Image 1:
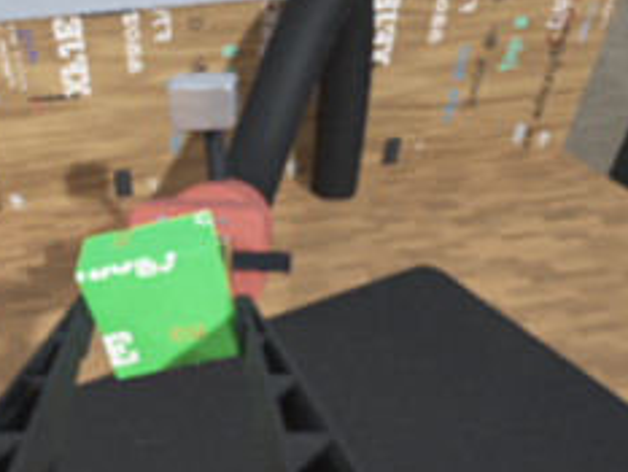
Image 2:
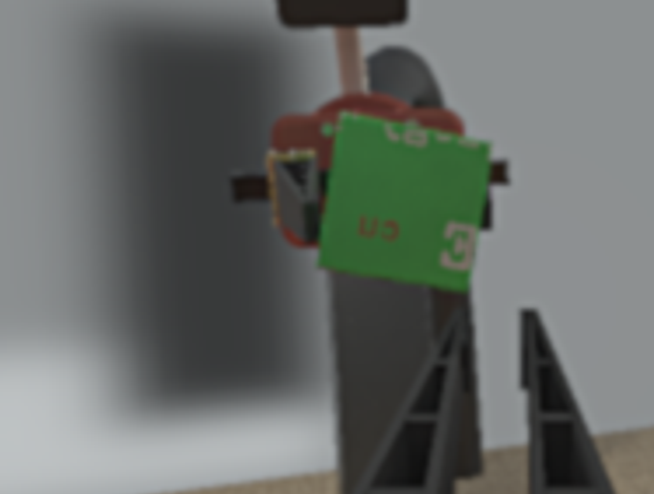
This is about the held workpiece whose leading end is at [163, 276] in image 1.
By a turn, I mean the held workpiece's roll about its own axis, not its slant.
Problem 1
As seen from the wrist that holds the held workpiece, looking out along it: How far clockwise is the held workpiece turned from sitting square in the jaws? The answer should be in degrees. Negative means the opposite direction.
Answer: -14.0
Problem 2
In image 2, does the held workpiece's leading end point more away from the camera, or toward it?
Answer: toward
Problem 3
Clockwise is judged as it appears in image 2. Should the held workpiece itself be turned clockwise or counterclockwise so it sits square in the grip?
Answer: counterclockwise
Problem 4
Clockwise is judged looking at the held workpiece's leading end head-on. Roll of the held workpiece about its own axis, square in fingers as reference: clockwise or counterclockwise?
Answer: clockwise
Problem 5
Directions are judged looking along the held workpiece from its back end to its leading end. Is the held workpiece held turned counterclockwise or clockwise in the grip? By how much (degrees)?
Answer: 14.0 degrees counterclockwise
